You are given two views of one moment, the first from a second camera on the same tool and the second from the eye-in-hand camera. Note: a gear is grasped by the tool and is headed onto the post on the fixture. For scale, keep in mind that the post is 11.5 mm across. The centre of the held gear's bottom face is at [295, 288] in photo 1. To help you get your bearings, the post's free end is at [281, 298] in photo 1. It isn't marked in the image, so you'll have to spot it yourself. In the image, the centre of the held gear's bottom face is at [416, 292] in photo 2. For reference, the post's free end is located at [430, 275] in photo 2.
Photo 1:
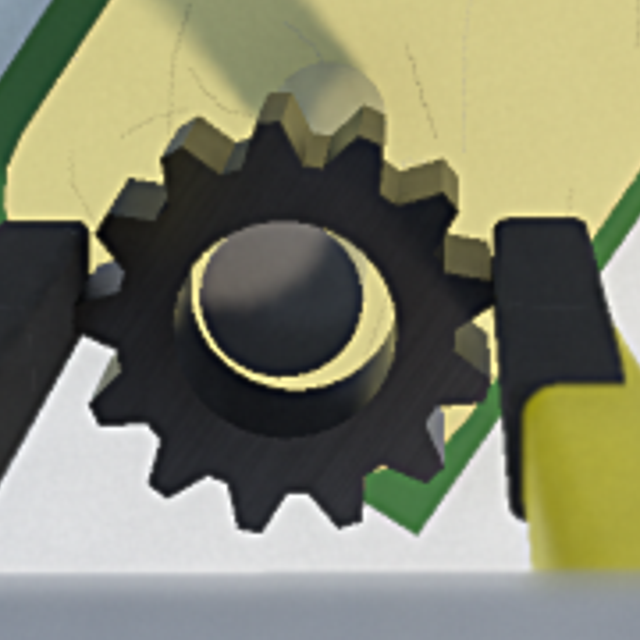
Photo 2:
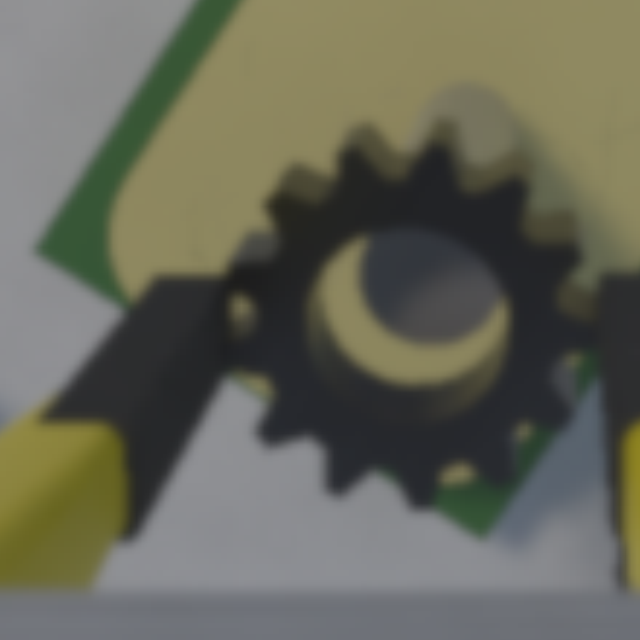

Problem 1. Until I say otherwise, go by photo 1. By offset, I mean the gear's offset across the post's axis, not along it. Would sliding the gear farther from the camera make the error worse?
No
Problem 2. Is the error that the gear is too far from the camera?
No
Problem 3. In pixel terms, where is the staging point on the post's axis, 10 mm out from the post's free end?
[269, 344]
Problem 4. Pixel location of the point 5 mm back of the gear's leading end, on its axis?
[289, 309]
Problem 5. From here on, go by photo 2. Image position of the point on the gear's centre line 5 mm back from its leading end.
[411, 310]
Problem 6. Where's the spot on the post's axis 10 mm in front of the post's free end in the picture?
[421, 311]
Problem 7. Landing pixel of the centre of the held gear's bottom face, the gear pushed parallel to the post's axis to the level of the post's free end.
[417, 288]
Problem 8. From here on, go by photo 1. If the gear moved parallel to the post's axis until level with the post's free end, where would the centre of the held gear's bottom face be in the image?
[296, 283]
